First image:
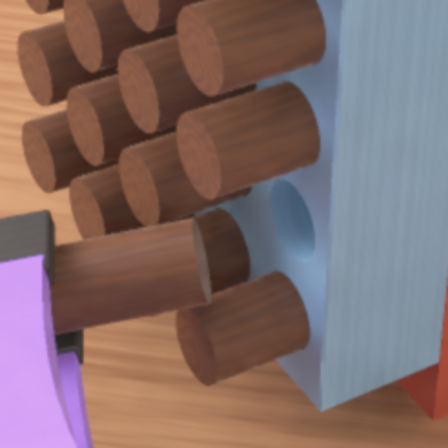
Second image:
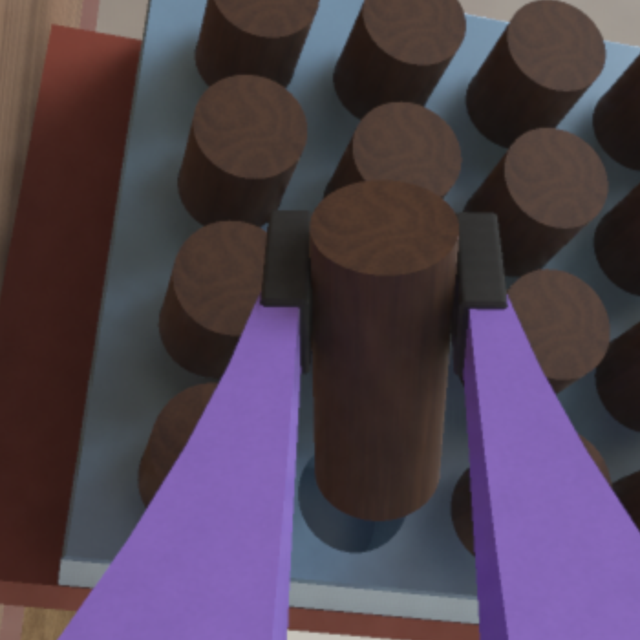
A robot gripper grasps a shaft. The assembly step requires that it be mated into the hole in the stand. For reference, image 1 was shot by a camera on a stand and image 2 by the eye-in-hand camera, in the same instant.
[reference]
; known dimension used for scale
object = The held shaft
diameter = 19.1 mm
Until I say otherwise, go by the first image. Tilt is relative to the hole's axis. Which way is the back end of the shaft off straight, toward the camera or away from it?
Away from the camera, by 29°.
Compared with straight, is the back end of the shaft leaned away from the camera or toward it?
Away from the camera
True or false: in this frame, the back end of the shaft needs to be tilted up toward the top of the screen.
False
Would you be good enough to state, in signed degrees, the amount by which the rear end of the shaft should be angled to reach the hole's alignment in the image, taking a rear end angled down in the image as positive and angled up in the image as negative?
+9°
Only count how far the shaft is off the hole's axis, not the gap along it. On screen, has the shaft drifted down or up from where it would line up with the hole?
Down
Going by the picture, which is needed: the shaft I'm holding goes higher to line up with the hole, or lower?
higher
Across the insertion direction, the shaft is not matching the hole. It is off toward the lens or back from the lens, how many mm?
Back from the lens, 1 mm.
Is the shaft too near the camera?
No
